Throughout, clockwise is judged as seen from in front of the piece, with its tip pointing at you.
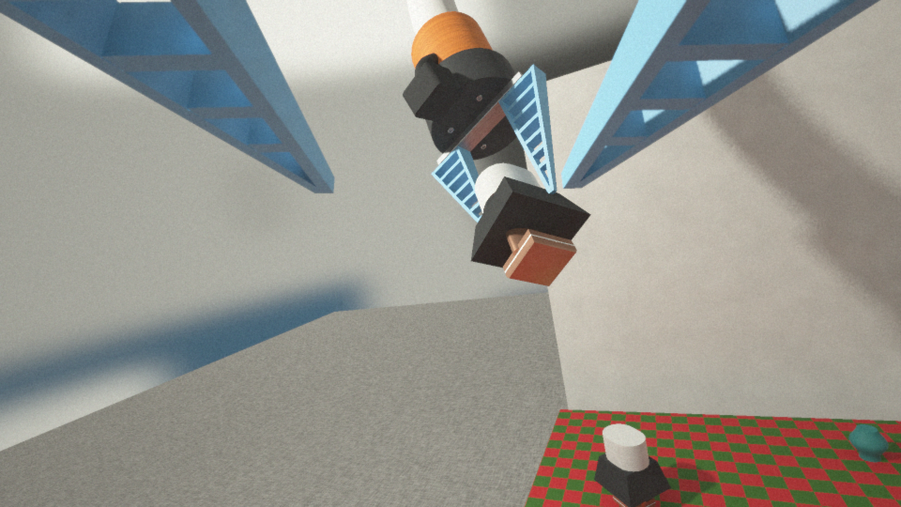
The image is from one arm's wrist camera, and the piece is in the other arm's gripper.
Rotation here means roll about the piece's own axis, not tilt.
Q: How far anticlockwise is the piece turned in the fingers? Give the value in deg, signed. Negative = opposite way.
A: 15.0
